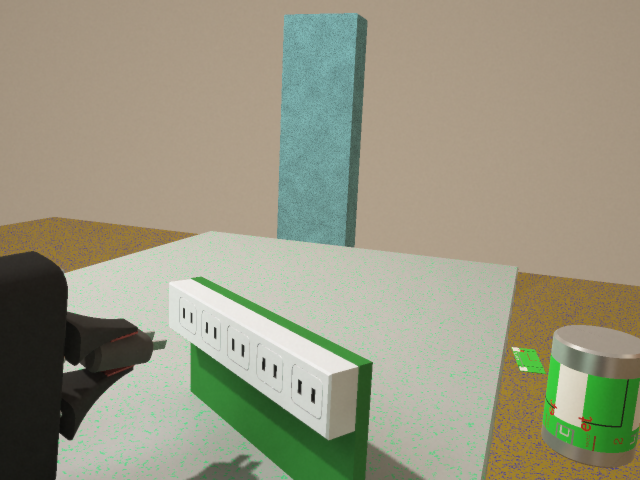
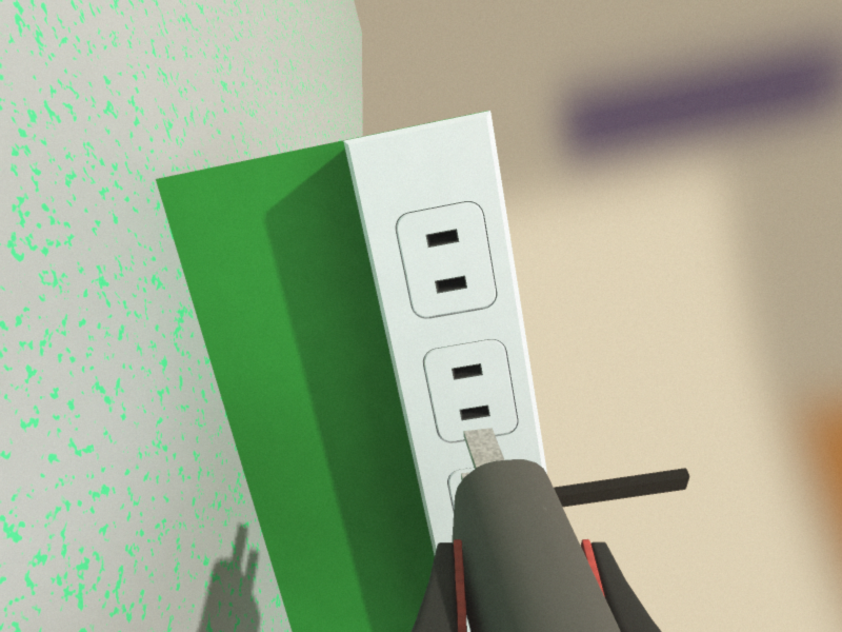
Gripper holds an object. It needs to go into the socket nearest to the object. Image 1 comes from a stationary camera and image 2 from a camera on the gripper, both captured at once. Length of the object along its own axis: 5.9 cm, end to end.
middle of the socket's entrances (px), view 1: [211, 330]
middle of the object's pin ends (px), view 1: [159, 339]
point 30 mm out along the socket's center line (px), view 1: [170, 338]
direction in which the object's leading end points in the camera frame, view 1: [0.56, 0.02, 0.83]
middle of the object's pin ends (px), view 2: [475, 452]
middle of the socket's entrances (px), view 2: [471, 392]
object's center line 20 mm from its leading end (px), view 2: [500, 524]
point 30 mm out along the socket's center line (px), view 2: [475, 442]
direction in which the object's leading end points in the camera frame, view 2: [-0.17, -0.51, 0.84]
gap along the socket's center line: 37.2 mm
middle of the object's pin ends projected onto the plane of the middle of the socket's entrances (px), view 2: [470, 388]
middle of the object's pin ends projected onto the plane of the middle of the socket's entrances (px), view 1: [210, 330]

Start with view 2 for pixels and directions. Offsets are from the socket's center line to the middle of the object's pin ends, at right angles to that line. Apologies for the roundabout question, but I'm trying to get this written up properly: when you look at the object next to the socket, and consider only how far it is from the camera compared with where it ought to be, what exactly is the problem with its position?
It's too close to the camera

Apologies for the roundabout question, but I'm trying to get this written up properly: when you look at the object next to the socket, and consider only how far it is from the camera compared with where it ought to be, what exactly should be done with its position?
Move it farther from the camera

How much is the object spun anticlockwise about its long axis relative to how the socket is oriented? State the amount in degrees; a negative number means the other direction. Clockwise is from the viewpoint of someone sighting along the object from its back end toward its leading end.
-10.9

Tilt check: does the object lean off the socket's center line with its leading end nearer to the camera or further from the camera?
nearer

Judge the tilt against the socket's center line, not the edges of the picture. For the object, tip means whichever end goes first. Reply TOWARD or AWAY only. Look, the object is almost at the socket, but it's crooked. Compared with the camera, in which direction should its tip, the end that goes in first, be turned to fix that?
AWAY

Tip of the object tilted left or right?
Left

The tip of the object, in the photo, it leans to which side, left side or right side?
left
